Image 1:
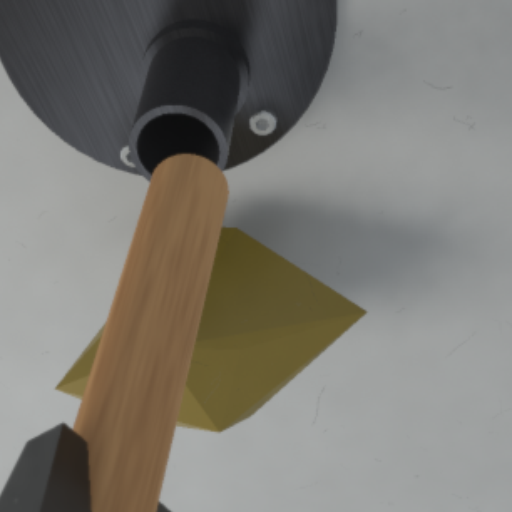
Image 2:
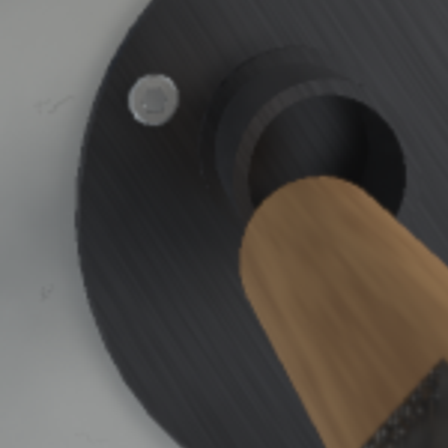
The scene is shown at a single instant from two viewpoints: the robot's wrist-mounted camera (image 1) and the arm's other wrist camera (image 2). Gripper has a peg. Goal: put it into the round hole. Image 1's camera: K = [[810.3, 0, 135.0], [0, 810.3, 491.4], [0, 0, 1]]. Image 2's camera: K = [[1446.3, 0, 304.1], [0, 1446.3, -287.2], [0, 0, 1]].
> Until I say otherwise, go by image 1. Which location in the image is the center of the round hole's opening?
(177, 150)
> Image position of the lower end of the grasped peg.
(190, 184)
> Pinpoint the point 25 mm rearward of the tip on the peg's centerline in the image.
(169, 263)
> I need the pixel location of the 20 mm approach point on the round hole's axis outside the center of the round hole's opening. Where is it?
(164, 210)
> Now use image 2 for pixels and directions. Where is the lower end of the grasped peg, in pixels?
(314, 253)
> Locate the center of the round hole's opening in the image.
(328, 176)
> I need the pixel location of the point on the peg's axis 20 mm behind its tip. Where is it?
(354, 305)
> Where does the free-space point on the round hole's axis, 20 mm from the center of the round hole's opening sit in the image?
(357, 205)
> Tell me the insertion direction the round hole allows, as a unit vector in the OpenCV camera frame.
[-0.14, 0.16, 0.98]
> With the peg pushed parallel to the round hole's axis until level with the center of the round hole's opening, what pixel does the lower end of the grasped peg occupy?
(294, 225)
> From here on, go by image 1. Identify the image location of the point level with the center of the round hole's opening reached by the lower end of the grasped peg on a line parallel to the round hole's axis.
(201, 135)
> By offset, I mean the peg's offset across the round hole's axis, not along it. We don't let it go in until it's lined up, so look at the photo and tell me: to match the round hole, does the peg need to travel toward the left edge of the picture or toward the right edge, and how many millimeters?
Toward the left edge, 4 mm
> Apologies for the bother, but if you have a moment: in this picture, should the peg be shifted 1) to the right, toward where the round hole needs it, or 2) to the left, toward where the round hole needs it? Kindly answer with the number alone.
2
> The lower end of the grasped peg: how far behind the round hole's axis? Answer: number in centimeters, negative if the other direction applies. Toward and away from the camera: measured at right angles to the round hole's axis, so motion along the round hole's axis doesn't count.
-0.5
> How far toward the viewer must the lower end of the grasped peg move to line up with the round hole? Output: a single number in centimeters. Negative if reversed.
-0.5
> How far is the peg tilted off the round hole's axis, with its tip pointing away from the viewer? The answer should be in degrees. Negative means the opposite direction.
2.2
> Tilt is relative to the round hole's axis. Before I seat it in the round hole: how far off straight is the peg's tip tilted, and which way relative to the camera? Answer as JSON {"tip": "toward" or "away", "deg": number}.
{"tip": "away", "deg": 2.2}
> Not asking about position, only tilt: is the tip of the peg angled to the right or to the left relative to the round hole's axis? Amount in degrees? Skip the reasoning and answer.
2.1 degrees right
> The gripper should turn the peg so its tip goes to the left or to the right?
So the tip goes to the left.
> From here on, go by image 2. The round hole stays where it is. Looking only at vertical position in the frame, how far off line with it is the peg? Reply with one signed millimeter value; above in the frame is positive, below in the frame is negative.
-6 mm
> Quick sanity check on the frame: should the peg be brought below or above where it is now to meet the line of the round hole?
Above
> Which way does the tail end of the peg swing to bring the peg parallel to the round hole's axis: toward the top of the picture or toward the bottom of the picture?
up
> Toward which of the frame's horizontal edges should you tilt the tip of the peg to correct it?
Toward the bottom edge
